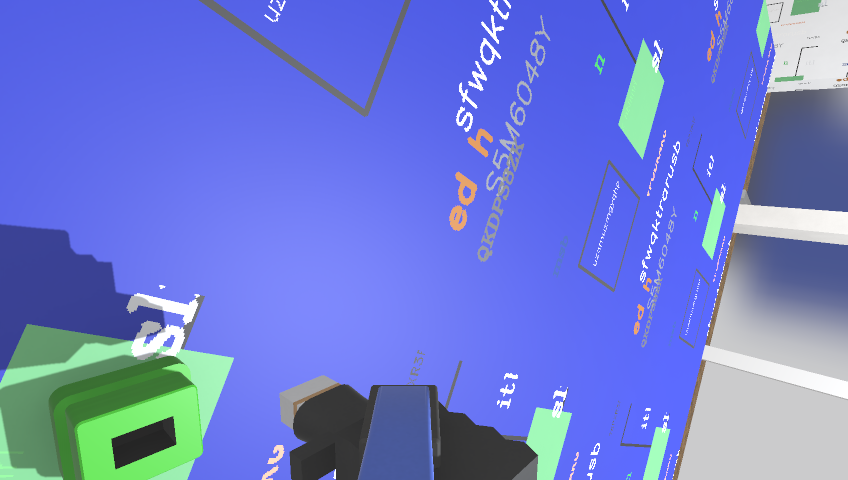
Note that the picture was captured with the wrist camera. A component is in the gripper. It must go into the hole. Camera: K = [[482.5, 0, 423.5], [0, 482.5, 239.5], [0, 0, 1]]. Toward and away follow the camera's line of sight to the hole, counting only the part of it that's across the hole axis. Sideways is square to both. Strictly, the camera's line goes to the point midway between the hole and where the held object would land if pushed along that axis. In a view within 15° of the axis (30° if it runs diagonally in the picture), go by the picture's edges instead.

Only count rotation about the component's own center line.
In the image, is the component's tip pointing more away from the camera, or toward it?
Away
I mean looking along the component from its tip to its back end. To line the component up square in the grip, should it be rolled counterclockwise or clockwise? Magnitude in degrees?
0°
